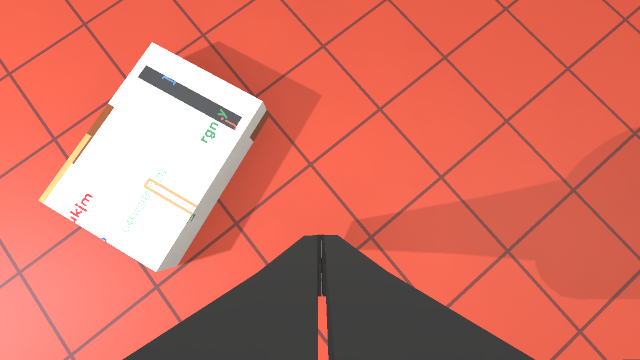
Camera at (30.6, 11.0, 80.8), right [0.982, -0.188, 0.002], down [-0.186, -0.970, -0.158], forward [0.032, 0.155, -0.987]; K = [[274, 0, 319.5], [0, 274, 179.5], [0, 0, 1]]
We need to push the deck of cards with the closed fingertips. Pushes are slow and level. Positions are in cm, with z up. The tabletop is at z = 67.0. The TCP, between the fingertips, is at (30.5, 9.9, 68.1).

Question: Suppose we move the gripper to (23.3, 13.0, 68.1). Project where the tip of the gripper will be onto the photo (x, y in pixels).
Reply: (154, 209)

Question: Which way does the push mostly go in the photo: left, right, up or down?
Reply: left

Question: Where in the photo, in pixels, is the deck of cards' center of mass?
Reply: (164, 154)

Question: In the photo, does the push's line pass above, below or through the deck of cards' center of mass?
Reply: Below it

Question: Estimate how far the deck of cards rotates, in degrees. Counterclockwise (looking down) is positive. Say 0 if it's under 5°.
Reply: -26

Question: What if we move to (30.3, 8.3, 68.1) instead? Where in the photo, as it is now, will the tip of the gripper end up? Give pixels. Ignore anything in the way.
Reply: (323, 284)

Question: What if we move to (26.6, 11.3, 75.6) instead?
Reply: (99, 246)
